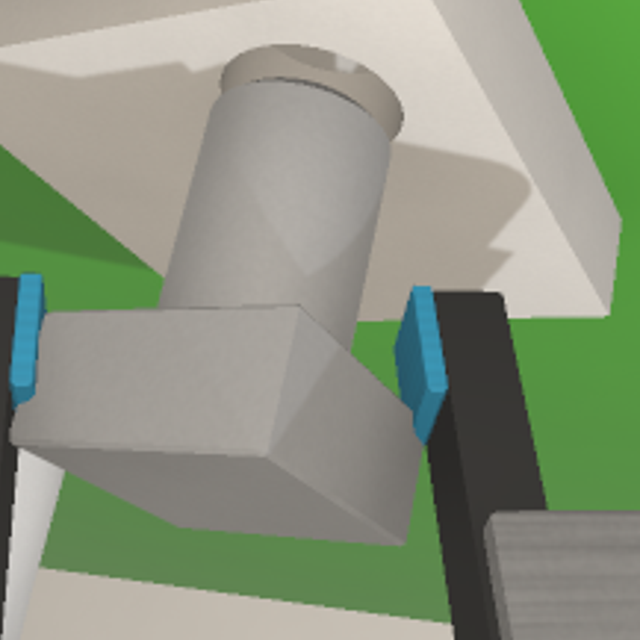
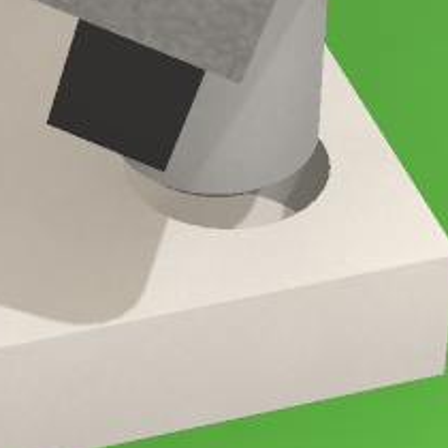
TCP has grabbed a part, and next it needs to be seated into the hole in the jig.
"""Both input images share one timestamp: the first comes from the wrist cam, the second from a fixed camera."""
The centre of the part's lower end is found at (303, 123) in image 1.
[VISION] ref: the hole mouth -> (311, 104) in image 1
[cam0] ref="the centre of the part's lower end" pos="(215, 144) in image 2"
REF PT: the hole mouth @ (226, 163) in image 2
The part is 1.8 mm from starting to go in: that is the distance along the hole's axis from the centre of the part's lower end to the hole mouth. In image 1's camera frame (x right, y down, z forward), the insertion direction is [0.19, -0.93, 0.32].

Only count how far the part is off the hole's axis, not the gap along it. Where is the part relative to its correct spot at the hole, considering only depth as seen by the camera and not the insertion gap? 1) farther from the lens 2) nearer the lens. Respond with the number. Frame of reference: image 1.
1

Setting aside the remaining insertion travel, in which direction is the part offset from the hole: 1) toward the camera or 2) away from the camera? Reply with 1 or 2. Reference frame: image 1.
2

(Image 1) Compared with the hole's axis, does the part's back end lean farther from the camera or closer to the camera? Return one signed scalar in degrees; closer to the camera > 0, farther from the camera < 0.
0
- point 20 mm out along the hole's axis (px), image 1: (275, 256)
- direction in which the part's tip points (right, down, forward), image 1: [0.19, -0.93, 0.32]
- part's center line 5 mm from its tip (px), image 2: (215, 106)
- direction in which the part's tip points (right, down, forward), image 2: [0.02, 0.74, 0.67]
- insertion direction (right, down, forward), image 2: [0.02, 0.74, 0.67]
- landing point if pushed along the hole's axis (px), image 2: (214, 158)
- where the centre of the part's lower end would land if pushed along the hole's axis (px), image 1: (306, 110)
